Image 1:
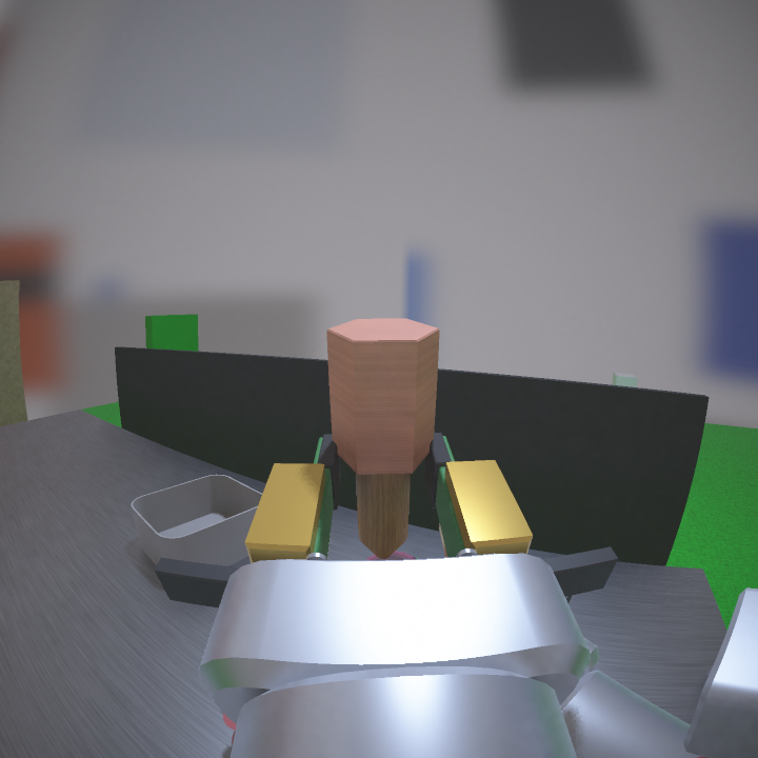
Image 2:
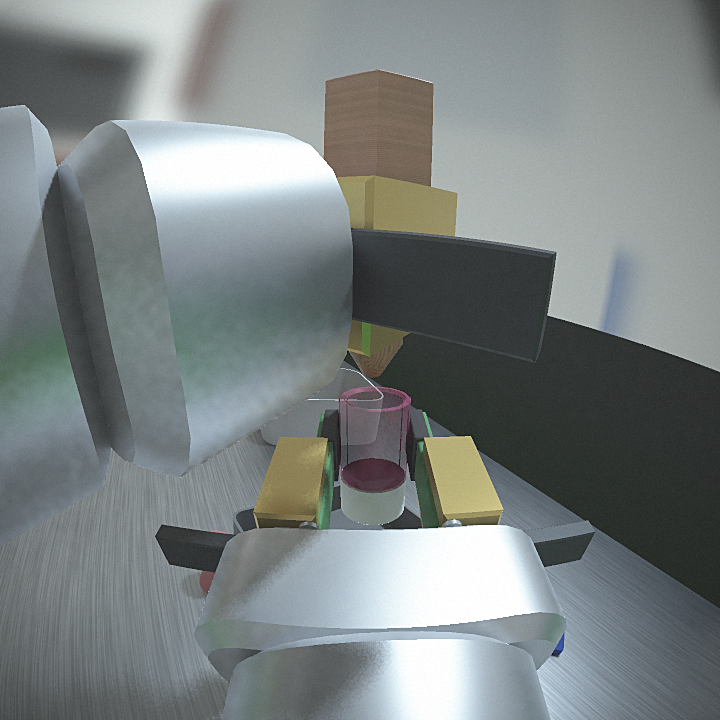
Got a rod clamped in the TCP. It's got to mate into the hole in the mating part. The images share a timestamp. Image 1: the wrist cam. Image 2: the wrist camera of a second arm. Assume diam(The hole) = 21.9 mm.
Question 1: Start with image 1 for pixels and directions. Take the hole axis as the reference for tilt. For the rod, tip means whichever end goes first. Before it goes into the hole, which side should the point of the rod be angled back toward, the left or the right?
It should be angled back toward the right.

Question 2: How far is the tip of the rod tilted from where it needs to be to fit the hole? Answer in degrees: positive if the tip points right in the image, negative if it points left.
-5°

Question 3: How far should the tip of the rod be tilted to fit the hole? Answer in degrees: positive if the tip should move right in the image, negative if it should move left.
+5°

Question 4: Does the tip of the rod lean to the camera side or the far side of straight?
It leans to the far side, by 8°.

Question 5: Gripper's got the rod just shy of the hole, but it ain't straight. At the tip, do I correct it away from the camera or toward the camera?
Toward

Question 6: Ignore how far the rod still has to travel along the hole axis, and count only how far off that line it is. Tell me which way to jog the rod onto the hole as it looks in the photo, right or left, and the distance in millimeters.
Right, 1.7 millimeters
